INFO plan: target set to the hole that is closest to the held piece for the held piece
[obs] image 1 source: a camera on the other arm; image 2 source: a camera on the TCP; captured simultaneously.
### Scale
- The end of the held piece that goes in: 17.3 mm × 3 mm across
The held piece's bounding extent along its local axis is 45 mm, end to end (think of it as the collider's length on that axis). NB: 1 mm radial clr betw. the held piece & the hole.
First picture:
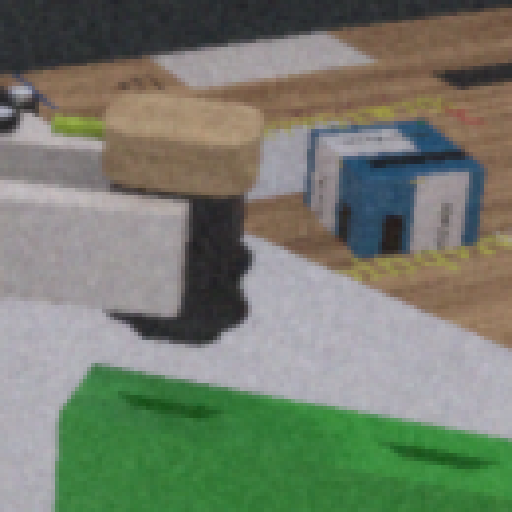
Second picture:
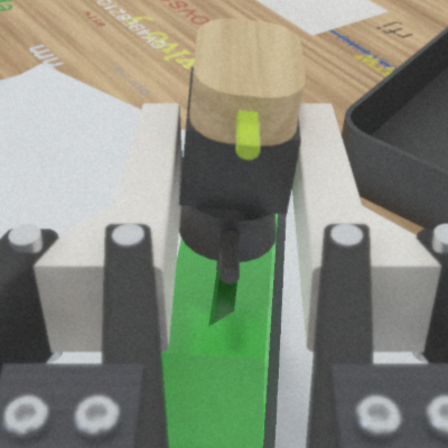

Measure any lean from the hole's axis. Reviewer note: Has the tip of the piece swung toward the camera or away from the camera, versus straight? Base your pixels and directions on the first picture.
The tip has swung 6° away from the camera.

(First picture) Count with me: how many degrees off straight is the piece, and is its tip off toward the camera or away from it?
6 degrees, away from the camera.

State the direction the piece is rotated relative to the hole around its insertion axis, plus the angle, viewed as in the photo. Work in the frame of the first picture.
counterclockwise, 5°

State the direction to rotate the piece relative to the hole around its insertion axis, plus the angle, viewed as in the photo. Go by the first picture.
clockwise, 5°

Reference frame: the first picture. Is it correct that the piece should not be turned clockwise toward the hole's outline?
No
